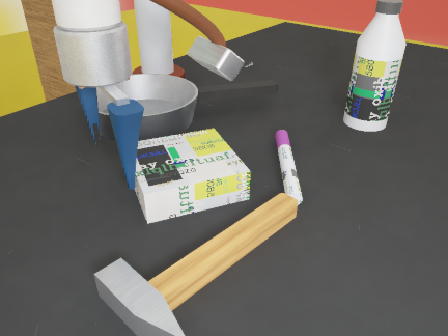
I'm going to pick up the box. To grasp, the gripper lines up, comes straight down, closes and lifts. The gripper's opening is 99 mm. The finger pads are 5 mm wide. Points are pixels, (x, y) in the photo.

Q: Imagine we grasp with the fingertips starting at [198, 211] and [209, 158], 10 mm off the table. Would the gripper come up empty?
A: Yes
